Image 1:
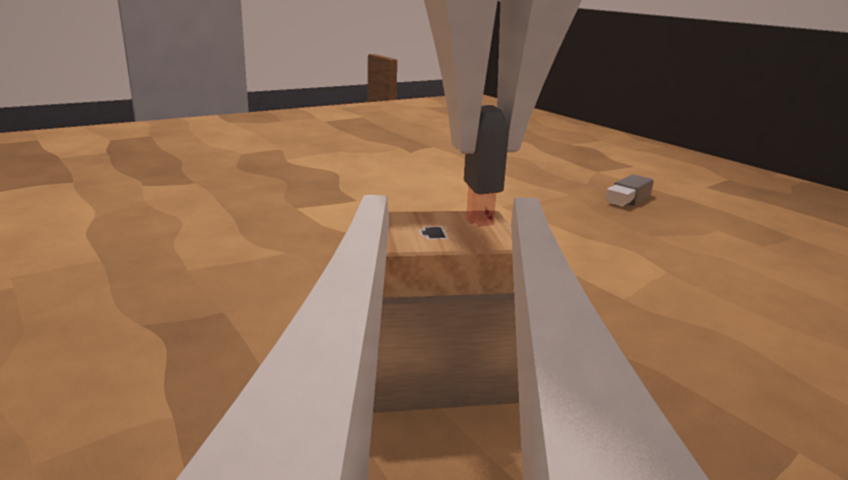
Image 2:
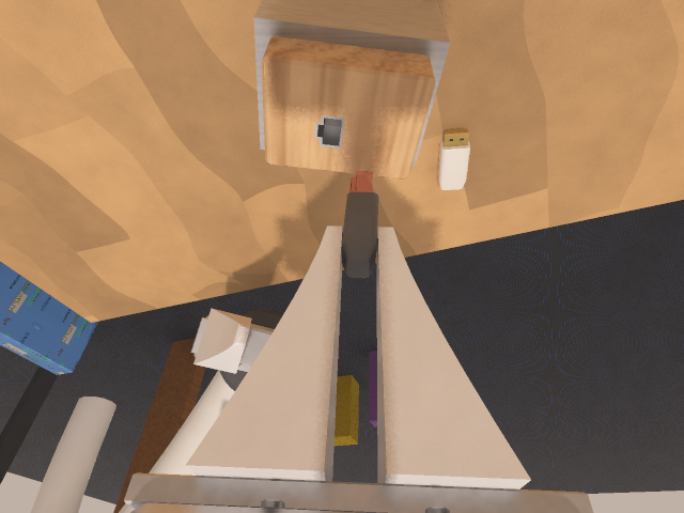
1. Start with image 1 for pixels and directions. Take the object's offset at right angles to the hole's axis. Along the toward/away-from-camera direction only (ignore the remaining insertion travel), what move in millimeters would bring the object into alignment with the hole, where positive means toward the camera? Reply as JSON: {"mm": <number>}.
{"mm": -10}
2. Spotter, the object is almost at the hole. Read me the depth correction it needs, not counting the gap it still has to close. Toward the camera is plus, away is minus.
-10 mm
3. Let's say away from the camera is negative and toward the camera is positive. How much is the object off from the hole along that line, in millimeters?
+10 mm
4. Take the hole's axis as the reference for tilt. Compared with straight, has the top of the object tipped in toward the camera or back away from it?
It has tipped 4 degrees in toward the camera.
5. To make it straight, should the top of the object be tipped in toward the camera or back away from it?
It should be tipped 4 degrees back away from the camera.
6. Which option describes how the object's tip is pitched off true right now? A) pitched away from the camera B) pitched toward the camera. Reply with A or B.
A
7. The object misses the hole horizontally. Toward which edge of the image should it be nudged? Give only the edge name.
left
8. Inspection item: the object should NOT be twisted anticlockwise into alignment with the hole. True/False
True
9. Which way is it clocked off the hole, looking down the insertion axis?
Counterclockwise
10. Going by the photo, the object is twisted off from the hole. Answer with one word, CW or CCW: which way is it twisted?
CCW
